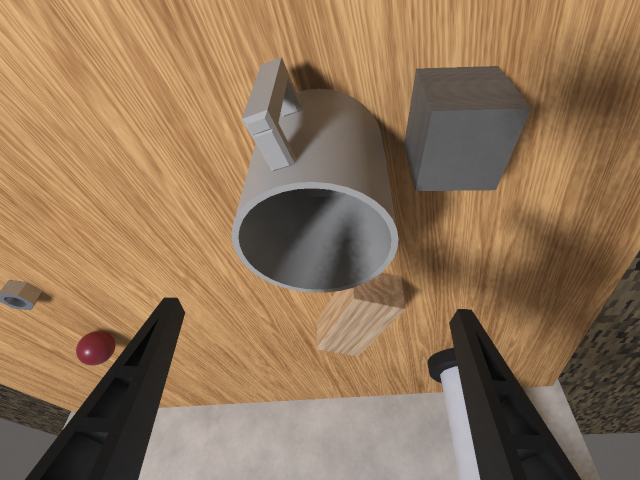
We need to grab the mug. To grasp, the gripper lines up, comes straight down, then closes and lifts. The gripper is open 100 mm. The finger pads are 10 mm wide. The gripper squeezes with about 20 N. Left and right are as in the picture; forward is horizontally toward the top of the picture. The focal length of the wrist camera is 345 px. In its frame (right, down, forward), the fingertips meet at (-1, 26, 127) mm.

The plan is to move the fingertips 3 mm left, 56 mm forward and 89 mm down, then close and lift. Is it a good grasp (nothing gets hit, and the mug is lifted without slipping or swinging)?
No

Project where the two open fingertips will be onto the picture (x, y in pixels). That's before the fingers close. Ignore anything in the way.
(197, 50) and (435, 59)

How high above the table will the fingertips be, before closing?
52 mm

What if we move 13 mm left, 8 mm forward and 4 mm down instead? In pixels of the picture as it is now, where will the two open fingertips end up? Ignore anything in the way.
(141, 282) and (420, 293)

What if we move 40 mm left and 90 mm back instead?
(159, 387) and (336, 394)
